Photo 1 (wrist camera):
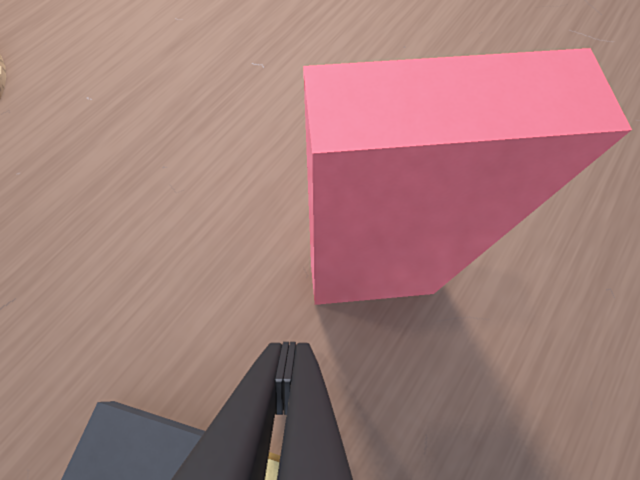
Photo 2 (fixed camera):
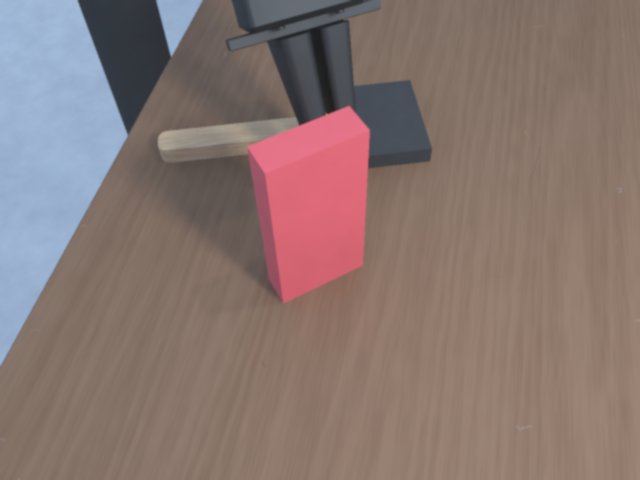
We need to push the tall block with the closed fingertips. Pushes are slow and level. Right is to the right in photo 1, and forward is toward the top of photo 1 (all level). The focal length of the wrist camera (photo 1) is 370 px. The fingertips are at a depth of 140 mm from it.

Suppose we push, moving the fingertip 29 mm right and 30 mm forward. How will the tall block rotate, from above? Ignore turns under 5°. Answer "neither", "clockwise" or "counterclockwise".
clockwise

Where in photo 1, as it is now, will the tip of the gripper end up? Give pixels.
[362, 278]
